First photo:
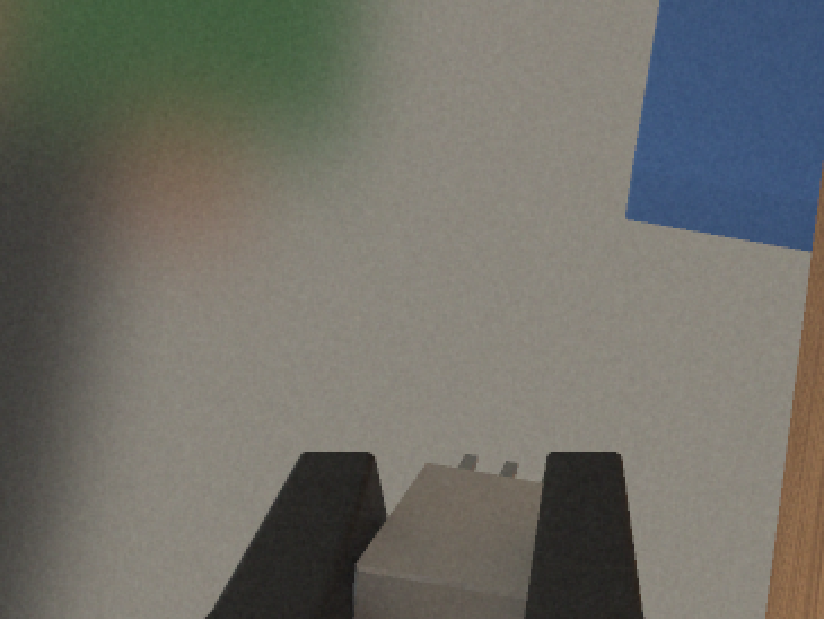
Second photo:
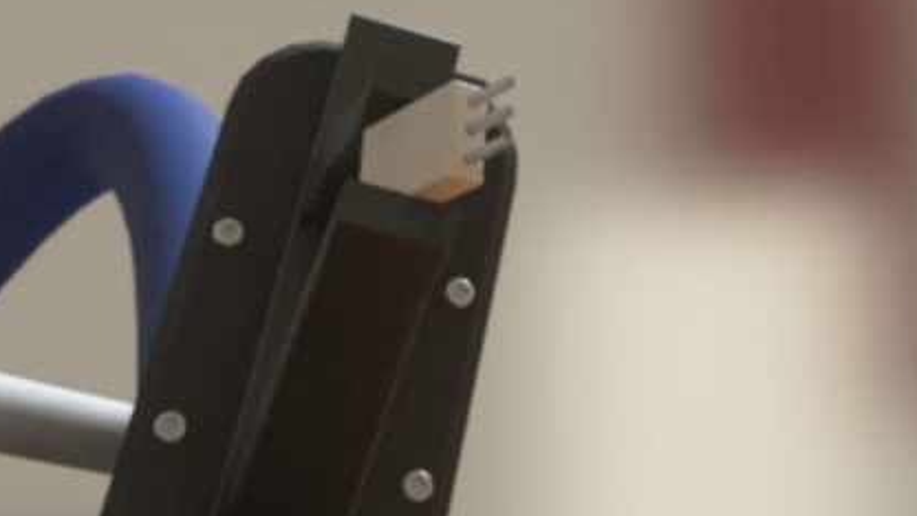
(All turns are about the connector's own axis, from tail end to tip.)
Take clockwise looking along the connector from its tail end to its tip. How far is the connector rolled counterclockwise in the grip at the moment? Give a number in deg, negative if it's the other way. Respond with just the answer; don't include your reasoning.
-10.2
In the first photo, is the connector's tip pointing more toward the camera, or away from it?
Away
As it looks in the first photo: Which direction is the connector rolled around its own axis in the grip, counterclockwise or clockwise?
Clockwise
